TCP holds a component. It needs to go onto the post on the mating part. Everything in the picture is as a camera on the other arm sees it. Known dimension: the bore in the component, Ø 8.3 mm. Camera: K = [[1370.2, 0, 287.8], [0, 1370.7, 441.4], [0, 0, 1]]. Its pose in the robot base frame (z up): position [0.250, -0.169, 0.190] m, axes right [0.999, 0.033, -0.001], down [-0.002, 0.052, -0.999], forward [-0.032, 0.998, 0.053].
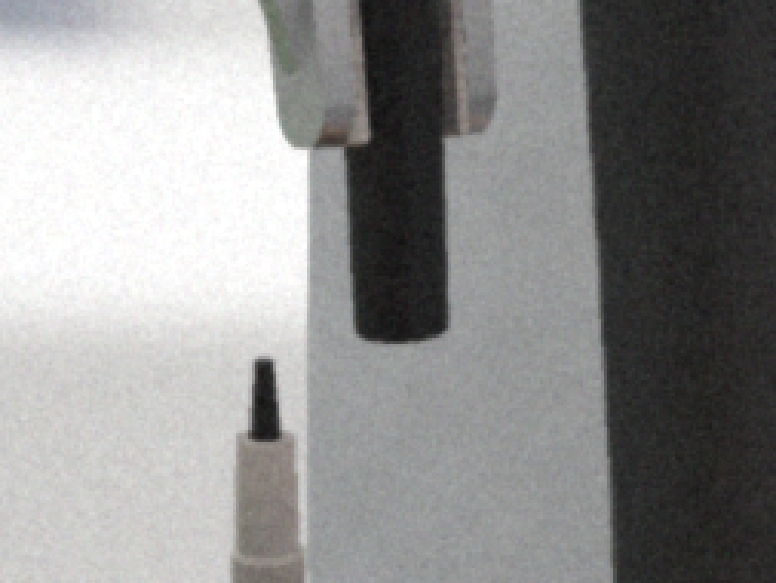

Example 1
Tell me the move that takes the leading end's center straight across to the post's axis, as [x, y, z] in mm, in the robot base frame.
[-15.5, -10.3, -4.1]
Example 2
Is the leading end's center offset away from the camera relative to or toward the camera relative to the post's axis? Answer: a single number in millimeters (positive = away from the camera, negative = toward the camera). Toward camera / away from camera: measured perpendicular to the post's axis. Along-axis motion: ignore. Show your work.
Leading end at (401, 330), post at (263, 360)
Gap along the axis ≈ 0.5 mm
Pushed straight on, it lands at (401, 334)
Its miss has a component of 25.5 px away from the camera
Scale that way ≈ 2.29 px/mm
Offset = 25.5 / 2.29 = 11.1 mm
Answer: 11.1
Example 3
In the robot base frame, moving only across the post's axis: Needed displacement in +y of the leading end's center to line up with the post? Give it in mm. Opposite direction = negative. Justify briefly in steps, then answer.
Move right ≈ -15.5 mm, along [1.00, 0.00, 0.00]
Move away from the camera ≈ -11.1 mm, along [0.00, 0.93, 0.37]
y: -15.5 × 0.0 + -11.1 × 0.93 = -10.3 mm
Answer: -10.3
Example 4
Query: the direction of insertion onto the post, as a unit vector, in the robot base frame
[0.00, 0.37, -0.93]
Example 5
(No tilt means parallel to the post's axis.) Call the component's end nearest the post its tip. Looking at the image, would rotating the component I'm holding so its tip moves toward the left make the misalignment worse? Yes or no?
No
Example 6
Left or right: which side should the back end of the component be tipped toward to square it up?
Right
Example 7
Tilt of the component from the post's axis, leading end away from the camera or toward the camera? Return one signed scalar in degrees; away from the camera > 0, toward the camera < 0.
2
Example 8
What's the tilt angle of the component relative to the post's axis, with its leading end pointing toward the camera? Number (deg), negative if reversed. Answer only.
-2
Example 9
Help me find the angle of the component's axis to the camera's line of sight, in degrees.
74
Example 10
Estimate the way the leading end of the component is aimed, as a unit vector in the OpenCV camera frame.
[0.07, 0.93, 0.35]
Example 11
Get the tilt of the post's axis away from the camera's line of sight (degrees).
75
